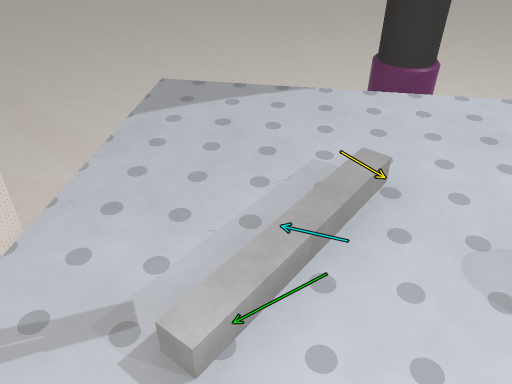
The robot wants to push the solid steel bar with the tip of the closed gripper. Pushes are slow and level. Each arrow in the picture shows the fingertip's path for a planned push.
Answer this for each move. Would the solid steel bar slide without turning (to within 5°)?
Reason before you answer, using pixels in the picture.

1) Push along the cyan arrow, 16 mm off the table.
Center of mass: (300, 233)
Path: (347, 240) to (281, 226)
Looking along the push, its line passes 1 mm left of the center of mass.
That leaves almost no lever to turn it.
Answer: Yes
